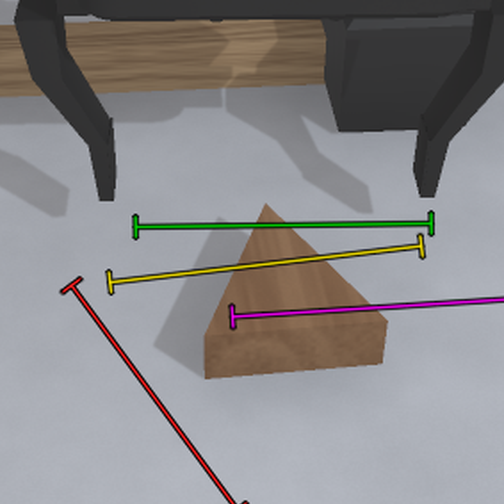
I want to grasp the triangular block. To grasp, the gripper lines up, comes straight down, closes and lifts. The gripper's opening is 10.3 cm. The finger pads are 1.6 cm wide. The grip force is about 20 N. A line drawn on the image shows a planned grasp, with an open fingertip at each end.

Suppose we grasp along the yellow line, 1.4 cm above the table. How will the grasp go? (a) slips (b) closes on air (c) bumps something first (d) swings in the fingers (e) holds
e
